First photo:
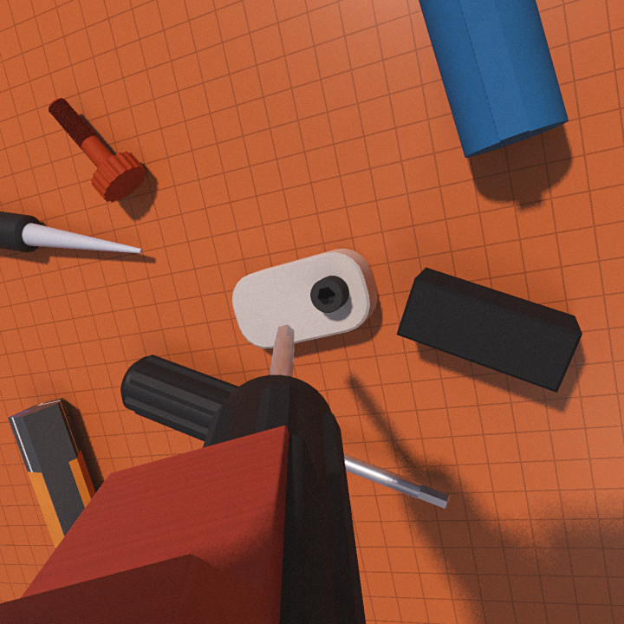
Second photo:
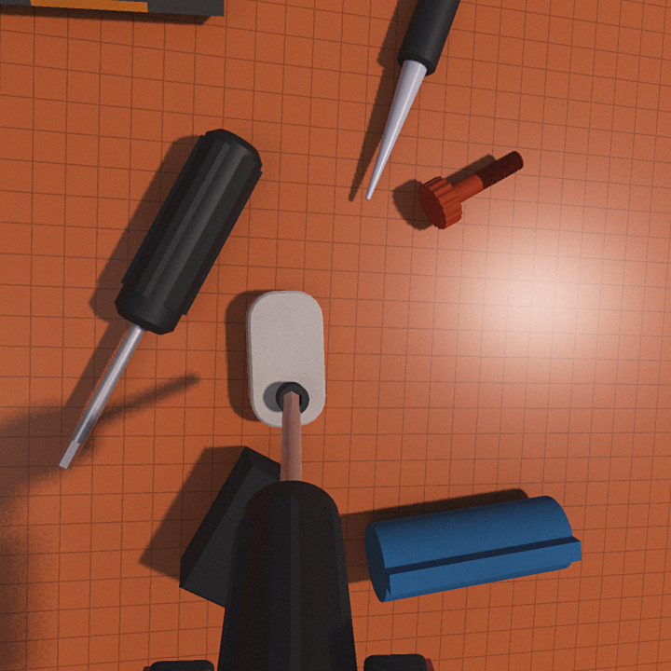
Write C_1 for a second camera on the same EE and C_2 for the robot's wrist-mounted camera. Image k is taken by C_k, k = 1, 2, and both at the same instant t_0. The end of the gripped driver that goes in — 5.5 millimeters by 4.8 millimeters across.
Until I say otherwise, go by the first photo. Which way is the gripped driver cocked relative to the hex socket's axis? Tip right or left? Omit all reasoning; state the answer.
Left

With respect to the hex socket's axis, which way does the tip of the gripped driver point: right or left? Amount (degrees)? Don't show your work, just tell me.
Left, 20°

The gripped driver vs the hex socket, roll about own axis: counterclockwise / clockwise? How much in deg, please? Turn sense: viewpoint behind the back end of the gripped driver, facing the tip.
Clockwise, 1°

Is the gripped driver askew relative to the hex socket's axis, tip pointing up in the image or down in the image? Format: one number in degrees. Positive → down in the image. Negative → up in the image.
-3

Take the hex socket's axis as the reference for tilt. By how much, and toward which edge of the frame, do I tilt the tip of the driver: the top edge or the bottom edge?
3° toward the bottom edge

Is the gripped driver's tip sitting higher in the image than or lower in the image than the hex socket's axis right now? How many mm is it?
Lower, 6.1 mm

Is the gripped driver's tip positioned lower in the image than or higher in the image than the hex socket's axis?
Lower
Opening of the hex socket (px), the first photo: (326, 296)
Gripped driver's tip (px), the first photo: (285, 332)
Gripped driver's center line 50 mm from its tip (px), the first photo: (278, 408)
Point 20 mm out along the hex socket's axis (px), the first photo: (305, 308)
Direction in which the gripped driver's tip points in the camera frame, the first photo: [-0.01, -0.28, 0.96]
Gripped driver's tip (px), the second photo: (291, 398)
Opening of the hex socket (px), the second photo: (293, 400)
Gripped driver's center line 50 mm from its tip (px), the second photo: (290, 497)
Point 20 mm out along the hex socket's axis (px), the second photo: (303, 411)
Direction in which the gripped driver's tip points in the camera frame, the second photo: [-0.06, -0.38, 0.92]
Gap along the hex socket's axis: 26.3 mm
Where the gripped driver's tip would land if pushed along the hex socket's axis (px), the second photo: (280, 385)
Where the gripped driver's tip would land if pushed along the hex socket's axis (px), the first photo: (314, 313)

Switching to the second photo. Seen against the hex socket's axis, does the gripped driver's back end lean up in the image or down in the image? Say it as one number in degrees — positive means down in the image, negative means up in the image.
18

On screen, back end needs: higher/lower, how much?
Higher, 18°

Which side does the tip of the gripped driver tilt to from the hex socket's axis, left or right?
Right

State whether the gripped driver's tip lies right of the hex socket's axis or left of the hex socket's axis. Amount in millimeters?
Left, 4.8 mm

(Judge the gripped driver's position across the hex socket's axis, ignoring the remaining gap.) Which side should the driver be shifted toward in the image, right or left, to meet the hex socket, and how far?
Right, 4.8 mm
